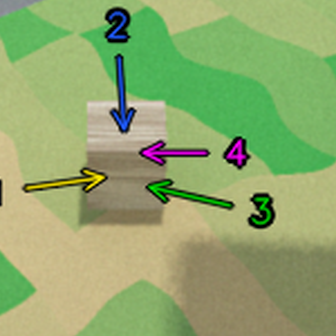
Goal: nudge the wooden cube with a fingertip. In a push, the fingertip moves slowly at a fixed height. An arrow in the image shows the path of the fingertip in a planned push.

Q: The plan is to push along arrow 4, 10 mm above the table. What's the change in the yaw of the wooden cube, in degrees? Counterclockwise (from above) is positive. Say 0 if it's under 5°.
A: 37
